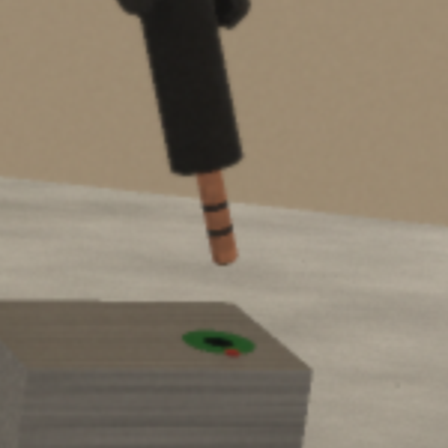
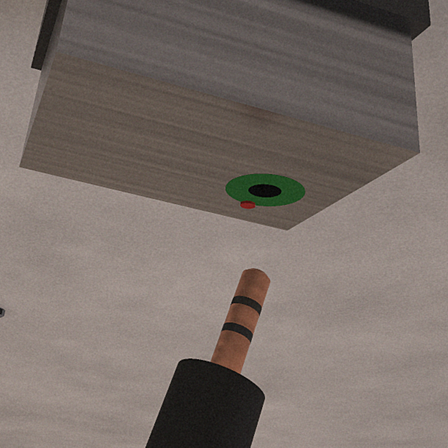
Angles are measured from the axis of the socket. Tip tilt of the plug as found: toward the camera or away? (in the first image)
As found, the tip is tilted 4° away from the camera.

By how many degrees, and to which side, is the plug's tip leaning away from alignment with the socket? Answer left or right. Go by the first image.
18 degrees, right
